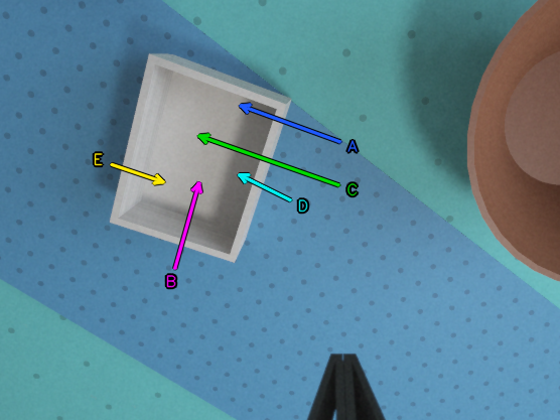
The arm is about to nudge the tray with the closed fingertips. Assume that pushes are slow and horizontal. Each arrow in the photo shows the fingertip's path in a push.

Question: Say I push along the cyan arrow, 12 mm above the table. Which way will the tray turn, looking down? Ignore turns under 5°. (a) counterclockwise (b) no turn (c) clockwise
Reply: b

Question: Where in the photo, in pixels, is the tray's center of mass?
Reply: (205, 157)

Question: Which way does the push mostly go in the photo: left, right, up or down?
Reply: left
